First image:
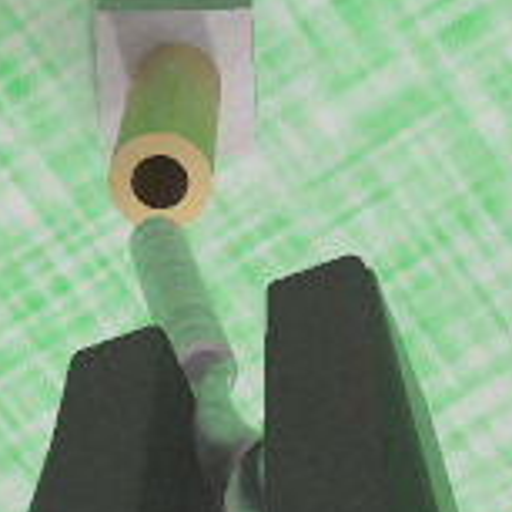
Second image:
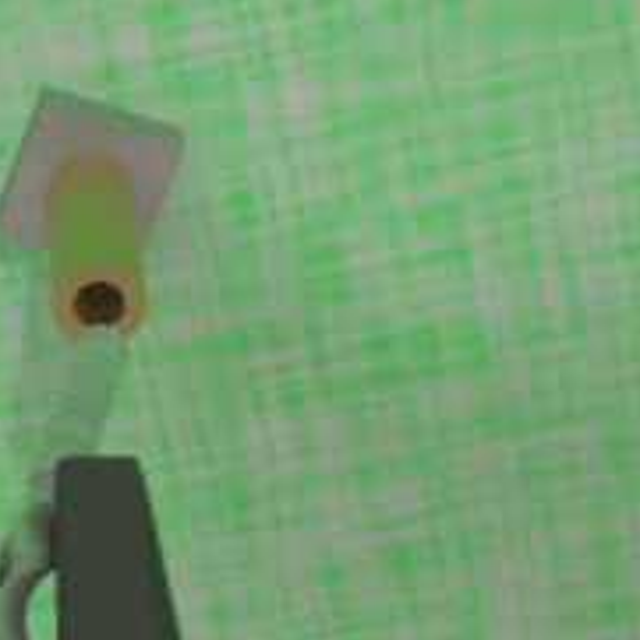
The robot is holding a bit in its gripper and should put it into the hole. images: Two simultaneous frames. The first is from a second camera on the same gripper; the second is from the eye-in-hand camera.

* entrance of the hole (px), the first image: (159, 182)
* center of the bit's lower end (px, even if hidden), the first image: (156, 241)
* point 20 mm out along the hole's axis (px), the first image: (142, 285)
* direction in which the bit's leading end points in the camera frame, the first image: [-0.20, -0.20, 0.96]
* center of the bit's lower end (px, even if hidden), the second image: (104, 346)
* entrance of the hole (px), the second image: (99, 305)
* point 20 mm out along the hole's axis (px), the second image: (109, 415)
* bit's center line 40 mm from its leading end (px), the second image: (16, 594)
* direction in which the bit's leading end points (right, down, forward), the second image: [0.21, -0.40, 0.89]
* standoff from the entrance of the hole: 10 mm
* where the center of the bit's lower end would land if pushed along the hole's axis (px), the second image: (99, 294)
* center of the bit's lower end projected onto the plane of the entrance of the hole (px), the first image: (164, 193)

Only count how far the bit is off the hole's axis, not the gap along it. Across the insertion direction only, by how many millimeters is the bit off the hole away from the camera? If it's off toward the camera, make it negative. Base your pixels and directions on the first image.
+1 mm

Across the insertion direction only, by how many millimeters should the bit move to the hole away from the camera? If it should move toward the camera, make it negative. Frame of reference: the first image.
-1 mm

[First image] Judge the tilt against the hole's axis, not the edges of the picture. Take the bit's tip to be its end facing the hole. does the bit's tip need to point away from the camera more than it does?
no

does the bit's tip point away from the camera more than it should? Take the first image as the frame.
yes
